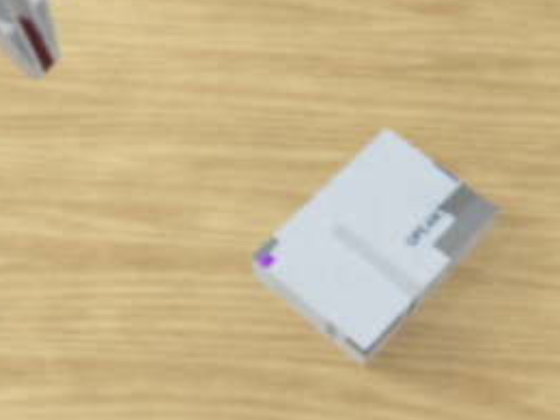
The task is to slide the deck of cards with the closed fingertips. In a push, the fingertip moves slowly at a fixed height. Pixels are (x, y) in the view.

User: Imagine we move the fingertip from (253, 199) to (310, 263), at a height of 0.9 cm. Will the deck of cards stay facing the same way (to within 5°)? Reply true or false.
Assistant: false
